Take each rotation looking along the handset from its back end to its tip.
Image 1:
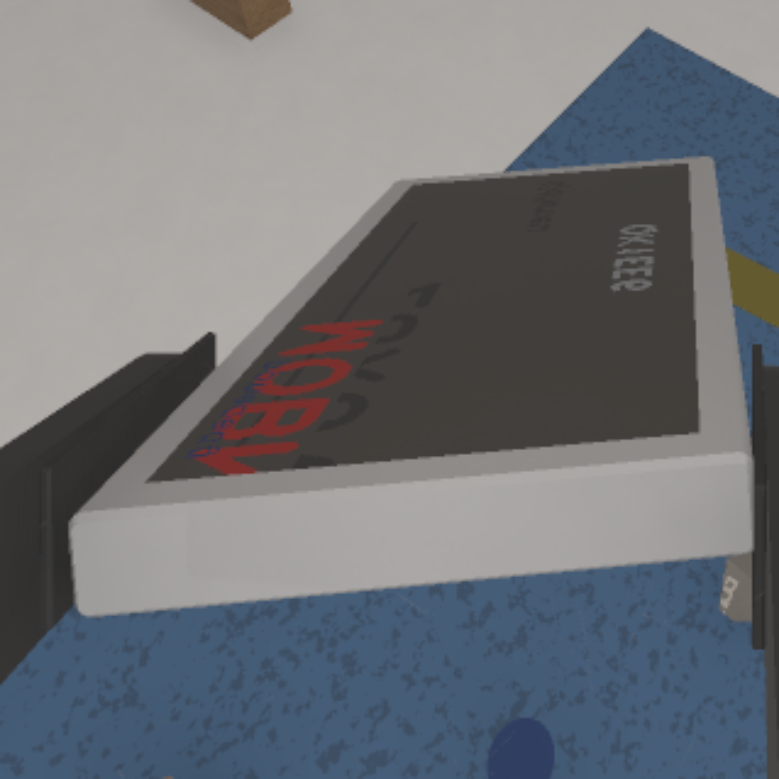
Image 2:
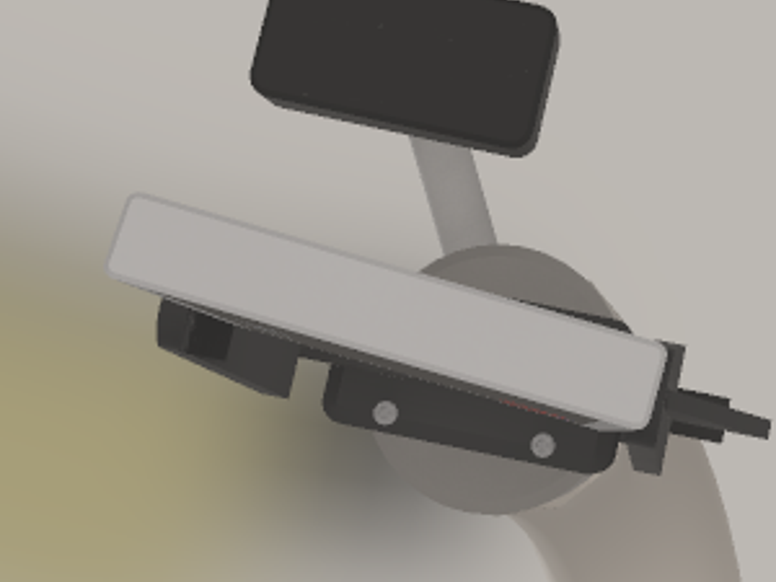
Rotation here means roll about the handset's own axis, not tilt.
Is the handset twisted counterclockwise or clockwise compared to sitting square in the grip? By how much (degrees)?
4.3 degrees counterclockwise

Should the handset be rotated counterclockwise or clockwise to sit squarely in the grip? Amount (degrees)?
4.3 degrees clockwise
